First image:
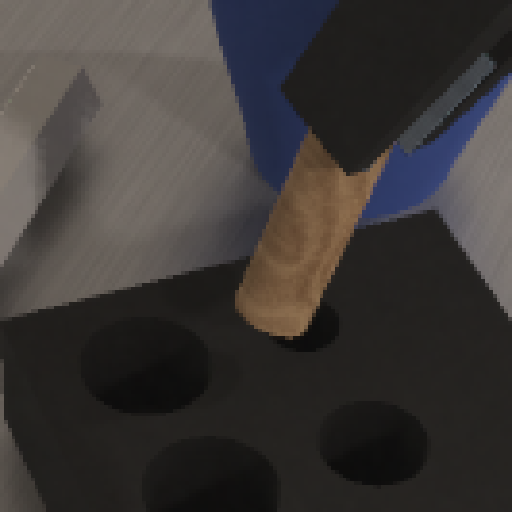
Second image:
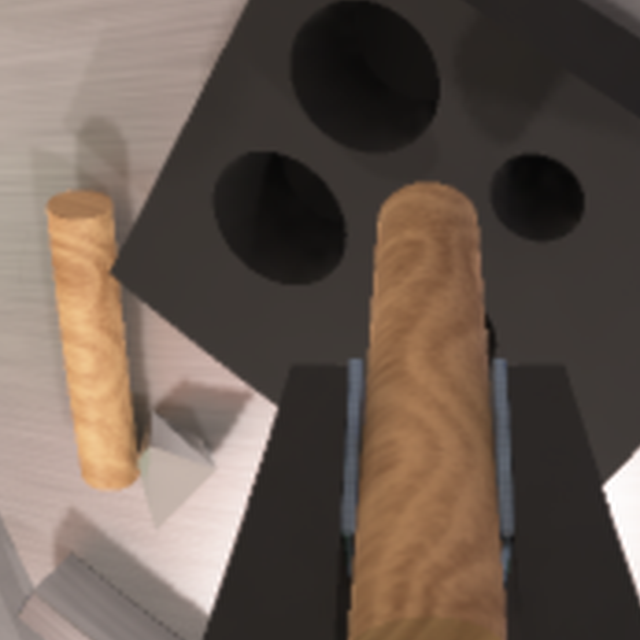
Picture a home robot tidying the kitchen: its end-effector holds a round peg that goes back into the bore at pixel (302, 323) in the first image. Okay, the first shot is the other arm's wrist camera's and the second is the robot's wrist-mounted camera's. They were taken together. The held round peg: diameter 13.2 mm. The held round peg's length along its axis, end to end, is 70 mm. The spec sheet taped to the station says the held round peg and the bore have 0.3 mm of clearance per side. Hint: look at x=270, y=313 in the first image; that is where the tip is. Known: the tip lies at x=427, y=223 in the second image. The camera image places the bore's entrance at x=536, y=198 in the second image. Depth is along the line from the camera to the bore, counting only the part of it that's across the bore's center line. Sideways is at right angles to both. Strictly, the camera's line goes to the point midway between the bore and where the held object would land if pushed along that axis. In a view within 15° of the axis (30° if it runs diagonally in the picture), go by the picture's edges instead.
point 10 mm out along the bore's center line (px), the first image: x=308, y=281
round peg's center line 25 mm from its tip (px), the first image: x=329, y=184
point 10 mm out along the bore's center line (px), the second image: x=515, y=229
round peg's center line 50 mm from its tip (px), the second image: x=427, y=497
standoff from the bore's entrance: 11 mm
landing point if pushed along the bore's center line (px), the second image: x=456, y=189
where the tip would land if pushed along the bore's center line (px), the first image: x=264, y=361

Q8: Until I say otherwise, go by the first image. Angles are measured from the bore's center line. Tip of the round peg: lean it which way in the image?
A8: Right

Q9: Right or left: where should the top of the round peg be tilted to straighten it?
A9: left

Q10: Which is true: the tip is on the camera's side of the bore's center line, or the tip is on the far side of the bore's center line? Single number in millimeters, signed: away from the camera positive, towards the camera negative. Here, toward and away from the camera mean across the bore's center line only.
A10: -10

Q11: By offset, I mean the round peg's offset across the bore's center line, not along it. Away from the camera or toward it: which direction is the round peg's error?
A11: Toward the camera.

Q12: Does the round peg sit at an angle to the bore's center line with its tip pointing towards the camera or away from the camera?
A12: towards

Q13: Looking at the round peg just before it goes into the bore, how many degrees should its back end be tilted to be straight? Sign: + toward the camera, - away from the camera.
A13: +15°

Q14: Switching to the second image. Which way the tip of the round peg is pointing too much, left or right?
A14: It points too much to the left.

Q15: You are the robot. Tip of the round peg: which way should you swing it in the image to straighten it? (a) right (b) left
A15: a
